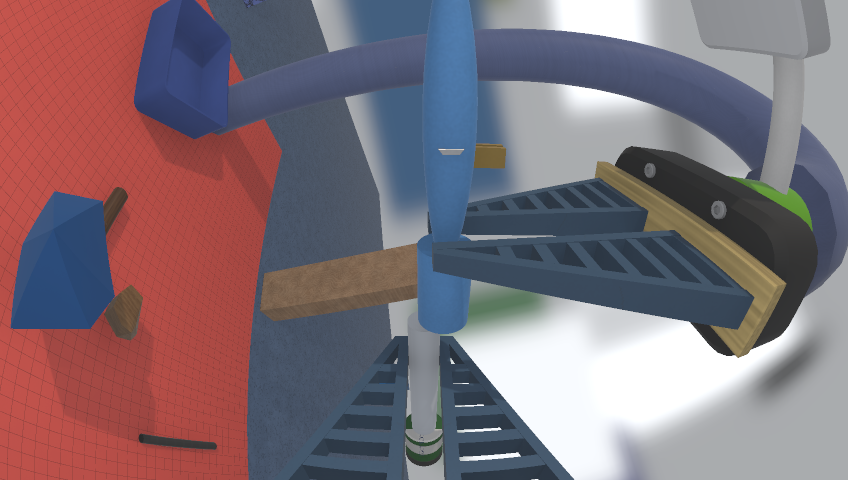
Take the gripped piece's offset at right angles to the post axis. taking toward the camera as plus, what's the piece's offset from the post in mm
+2.1 mm
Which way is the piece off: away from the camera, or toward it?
toward
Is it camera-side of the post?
Yes.
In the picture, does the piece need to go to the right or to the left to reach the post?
It needs to go to the left.
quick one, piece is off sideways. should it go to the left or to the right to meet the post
to the left
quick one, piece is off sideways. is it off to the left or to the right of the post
to the right
